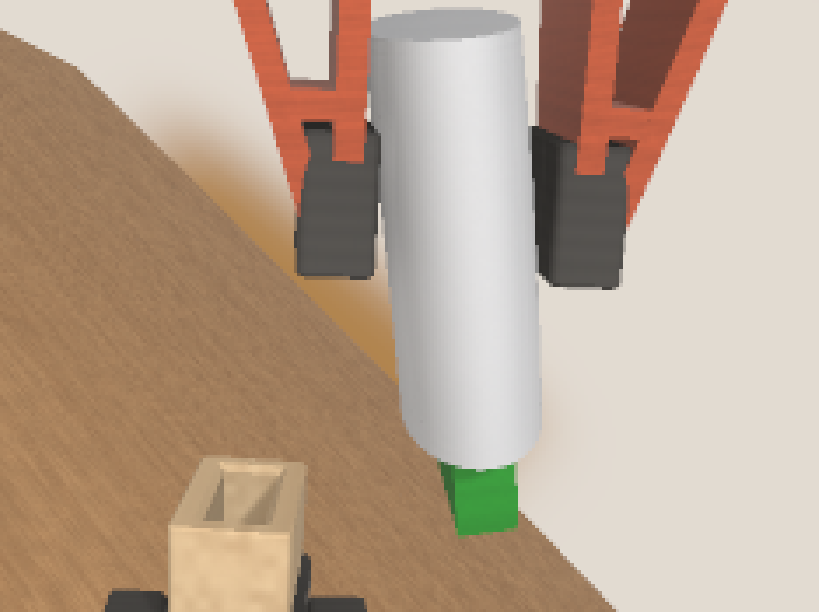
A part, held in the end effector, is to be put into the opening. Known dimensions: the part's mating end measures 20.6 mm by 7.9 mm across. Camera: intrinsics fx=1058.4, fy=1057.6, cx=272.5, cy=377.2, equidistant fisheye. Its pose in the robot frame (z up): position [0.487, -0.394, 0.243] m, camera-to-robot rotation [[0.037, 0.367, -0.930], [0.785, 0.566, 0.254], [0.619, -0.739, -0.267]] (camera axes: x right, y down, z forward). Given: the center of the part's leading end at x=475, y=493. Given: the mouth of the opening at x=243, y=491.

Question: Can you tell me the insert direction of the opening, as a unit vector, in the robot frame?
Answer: [0.11, 0.58, -0.80]

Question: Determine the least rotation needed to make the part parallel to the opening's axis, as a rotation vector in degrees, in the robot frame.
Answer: [-10, -7, -7]

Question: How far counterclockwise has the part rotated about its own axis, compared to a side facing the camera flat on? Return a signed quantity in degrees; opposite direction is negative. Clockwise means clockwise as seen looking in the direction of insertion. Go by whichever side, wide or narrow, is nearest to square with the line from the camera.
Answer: 7.9

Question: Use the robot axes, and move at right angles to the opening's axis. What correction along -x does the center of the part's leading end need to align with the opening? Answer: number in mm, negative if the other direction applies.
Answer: 8

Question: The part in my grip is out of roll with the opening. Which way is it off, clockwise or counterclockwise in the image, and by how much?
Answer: Counterclockwise, by 5.1°.

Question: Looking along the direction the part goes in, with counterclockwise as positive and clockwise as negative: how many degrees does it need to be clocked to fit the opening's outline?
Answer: -5.1°

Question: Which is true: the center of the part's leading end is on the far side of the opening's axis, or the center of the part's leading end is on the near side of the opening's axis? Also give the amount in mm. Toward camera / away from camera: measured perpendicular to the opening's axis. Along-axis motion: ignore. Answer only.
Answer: near side, 3 mm

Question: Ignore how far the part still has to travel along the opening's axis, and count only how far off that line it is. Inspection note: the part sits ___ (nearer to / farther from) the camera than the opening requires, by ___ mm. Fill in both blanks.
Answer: Nearer to, 3 mm

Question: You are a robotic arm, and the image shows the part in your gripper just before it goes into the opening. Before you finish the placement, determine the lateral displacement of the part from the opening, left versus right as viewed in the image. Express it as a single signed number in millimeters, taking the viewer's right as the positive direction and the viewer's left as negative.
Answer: +32 mm

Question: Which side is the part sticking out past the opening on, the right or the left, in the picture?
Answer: right

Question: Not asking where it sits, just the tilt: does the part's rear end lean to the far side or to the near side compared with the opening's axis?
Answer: near side
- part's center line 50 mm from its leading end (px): x=449, y=130
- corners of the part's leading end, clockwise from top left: x=438, y=462, x=489, y=455, x=515, y=529, x=458, y=537
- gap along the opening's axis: 3 mm
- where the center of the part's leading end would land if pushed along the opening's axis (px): x=472, y=514
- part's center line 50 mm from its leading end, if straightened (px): x=504, y=120
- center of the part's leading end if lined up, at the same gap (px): x=243, y=471
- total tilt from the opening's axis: 14.0 degrees
